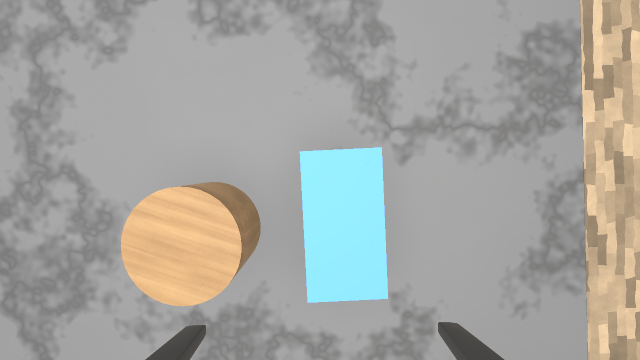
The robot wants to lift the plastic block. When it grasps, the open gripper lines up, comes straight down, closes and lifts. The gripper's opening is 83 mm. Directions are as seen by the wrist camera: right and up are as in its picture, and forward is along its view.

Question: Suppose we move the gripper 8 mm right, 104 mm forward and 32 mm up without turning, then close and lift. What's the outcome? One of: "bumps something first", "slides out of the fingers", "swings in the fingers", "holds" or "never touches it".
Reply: holds

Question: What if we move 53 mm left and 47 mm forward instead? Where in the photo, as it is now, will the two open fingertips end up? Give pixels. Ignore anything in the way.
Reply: (134, 285) and (298, 283)

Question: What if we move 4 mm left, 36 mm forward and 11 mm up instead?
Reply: (224, 271) and (399, 269)
